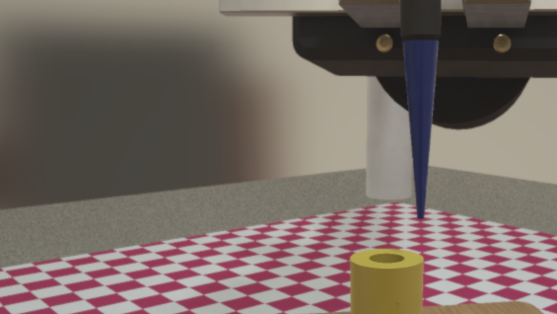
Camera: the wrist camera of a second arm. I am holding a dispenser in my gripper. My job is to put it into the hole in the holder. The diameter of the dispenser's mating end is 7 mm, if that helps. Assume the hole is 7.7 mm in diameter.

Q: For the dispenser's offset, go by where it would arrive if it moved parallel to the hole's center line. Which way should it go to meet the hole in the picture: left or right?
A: Left
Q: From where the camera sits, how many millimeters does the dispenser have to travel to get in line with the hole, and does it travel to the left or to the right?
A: 7.0 mm, to the left
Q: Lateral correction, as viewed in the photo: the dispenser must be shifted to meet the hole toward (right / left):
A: Left
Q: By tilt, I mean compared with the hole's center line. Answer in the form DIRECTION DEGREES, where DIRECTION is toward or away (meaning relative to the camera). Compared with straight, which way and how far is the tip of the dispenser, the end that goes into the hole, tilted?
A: toward 2
